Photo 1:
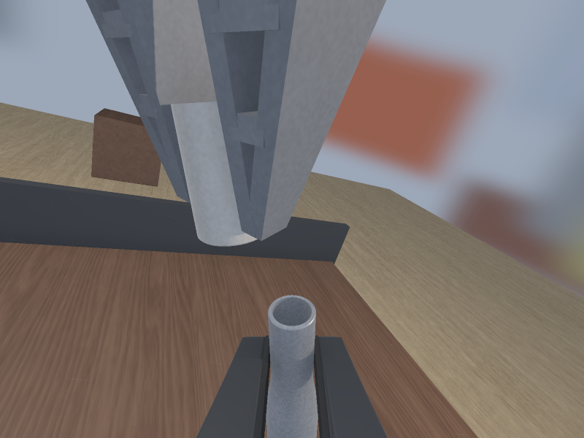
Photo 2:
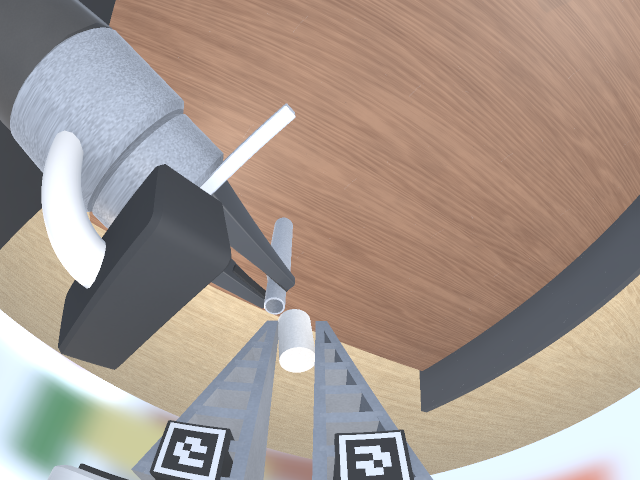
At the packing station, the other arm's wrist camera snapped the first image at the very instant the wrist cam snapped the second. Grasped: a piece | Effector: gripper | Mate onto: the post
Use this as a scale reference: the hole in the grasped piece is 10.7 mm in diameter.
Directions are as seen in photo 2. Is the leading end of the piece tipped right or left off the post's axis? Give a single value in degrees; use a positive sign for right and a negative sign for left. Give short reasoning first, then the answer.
Leading end at (294, 321)
20 mm back along its center line: (297, 355)
If it were straight, that would be at (293, 355)
The difference has a component of 3.9 px right
At about 2.74 px/mm, that's 3.9 / 2.74 = 1.4 mm
Its tail end leans asin(1.4 / 20) = 4° that way, so its leading end points left
So: -4
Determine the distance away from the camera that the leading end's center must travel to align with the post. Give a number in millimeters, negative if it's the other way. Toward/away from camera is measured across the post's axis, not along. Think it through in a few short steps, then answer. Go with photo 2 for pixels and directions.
Photo 2: leading end at (294, 321), post at (274, 306)
Photo 1: leading end at (234, 230), post at (292, 310)
Let g be the gap along the axis, d the offset away from photo 2's camera, and s the offset to the right in photo 2
s ≈ 9.0 mm
In photo 2 it looks 5.4 mm out along the axis: 0.6 g + 0.8 d - 0.04 s = 5.4
In photo 1 it looks -10.8 mm across the axis (right is positive): 0.73 d - 0.69 s = -10.8
Solving: g = 18.0 mm, d = -6.3 mm
So: 6.3
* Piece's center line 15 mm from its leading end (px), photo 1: (223, 149)
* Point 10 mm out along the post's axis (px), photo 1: (292, 271)
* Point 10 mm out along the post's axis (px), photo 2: (273, 319)
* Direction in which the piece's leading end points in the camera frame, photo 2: [-0.13, -0.42, 0.90]
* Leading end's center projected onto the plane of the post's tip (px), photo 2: (294, 296)
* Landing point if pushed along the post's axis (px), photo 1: (242, 303)
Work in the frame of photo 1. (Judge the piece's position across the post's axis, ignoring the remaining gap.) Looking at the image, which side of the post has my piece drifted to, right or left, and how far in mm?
Left, 10.5 mm
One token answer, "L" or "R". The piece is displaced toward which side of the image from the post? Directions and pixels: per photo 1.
L
